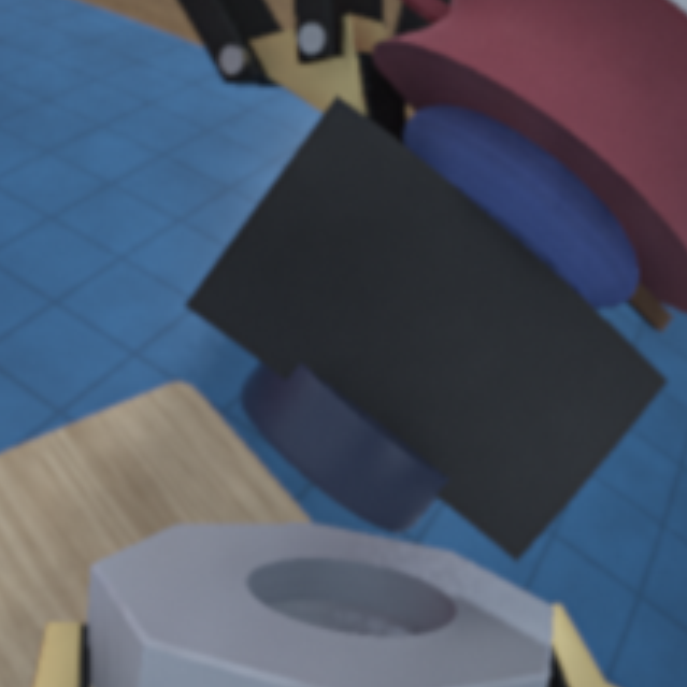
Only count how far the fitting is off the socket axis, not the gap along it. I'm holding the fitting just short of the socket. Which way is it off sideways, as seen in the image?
Left.
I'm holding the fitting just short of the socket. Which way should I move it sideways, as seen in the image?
Right.
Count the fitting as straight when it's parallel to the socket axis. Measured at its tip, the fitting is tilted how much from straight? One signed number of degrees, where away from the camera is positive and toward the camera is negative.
+3°
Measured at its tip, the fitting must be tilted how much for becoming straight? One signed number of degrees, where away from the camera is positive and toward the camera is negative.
-3°
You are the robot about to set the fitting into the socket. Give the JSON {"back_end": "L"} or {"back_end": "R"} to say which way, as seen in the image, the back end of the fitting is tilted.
{"back_end": "R"}
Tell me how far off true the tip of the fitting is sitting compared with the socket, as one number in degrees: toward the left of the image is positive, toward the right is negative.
32°
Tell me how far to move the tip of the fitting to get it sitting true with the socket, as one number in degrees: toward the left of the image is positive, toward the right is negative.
-32°
